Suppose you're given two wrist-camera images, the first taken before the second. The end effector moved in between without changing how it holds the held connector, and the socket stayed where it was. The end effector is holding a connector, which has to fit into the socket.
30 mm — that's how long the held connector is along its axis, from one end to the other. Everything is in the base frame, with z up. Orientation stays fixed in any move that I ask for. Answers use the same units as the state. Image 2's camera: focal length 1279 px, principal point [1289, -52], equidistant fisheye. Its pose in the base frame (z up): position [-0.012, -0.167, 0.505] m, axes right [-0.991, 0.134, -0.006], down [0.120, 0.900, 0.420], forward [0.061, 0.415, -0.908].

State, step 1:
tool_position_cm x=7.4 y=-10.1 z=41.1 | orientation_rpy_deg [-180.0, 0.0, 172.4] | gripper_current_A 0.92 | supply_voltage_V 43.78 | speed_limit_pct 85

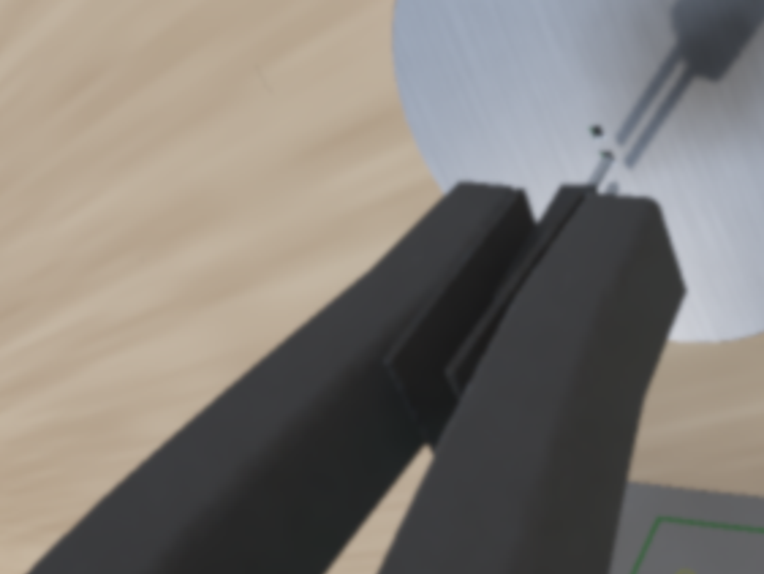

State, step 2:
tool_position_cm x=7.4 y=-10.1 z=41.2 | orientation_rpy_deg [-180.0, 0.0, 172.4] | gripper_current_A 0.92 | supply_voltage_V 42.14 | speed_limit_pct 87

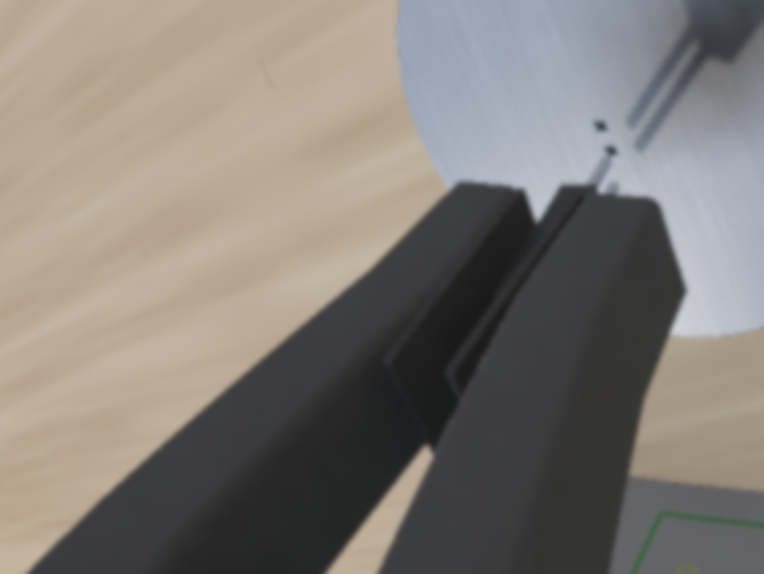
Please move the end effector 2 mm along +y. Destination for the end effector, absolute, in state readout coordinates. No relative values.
x=7.4 y=-9.9 z=41.2

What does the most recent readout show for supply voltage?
42.14 V

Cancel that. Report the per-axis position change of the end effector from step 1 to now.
x=0.0 y=0.0 z=0.1
